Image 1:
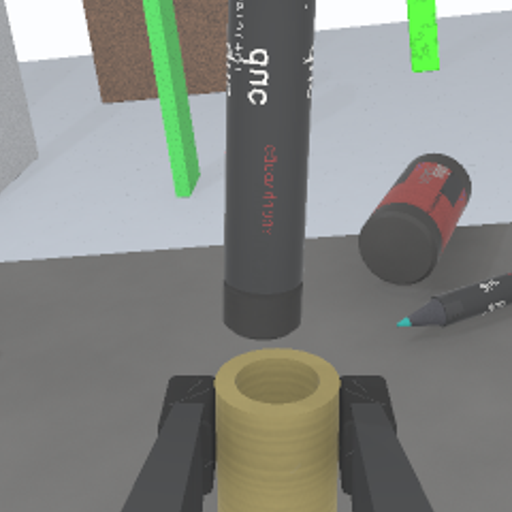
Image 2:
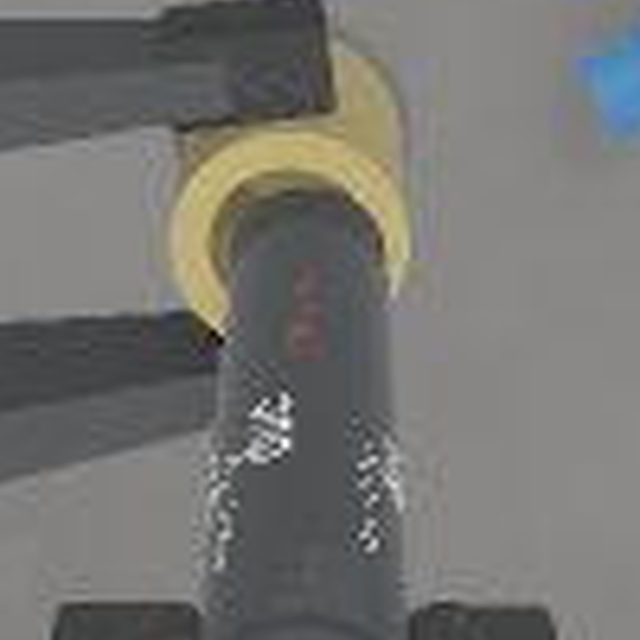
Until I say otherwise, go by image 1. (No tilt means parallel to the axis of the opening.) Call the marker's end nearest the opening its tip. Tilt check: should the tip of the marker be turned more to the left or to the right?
right
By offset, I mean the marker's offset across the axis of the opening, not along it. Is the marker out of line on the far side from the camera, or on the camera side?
On the far side from the camera, 2.2 mm.
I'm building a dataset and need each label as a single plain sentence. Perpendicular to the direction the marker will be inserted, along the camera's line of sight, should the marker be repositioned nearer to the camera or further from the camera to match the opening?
It should be repositioned nearer to the camera.
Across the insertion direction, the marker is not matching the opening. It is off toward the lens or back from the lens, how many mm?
Back from the lens, 2.2 mm.
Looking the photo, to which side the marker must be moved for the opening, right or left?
Right
